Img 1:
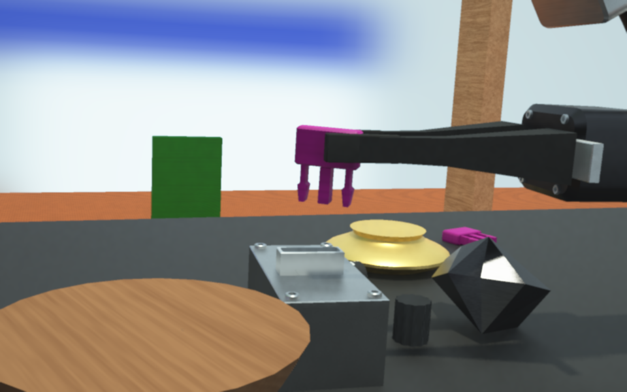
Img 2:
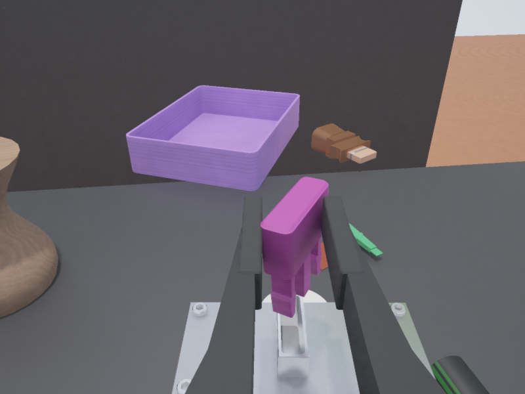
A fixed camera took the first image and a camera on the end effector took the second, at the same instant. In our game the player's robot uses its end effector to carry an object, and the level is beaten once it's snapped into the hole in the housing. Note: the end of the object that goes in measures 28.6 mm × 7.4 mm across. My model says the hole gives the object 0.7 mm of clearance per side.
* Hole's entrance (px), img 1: (310, 249)
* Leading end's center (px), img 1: (324, 202)
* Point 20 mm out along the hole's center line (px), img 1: (312, 210)
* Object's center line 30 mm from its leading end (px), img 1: (328, 143)
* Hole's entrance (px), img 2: (291, 322)
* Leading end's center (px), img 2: (297, 289)
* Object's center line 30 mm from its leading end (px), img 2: (296, 221)
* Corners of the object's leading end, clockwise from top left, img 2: (302, 265), (320, 270), (292, 318), (272, 311)
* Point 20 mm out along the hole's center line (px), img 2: (293, 285)
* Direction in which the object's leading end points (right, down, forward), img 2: [0.05, 0.85, 0.52]
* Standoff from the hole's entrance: 23.9 mm
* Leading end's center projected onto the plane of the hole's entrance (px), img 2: (295, 335)
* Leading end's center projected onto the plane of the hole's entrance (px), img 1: (322, 248)
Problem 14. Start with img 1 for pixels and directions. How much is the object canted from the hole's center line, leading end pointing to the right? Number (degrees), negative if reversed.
-1
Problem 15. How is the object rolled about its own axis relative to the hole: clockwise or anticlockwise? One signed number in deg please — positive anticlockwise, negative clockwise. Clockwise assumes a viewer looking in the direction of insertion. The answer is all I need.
-28
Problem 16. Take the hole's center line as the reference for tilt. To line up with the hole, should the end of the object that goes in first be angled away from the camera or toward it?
toward
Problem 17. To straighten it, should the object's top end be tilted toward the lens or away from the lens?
Away from the lens, 3 degrees.
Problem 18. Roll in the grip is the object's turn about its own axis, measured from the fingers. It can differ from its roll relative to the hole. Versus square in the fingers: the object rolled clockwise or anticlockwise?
Clockwise
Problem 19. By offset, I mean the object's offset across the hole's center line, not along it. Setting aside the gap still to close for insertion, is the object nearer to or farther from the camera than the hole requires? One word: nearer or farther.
farther
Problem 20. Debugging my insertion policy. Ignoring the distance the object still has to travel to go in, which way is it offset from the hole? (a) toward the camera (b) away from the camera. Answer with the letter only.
b
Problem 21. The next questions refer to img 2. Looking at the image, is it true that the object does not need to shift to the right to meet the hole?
Yes
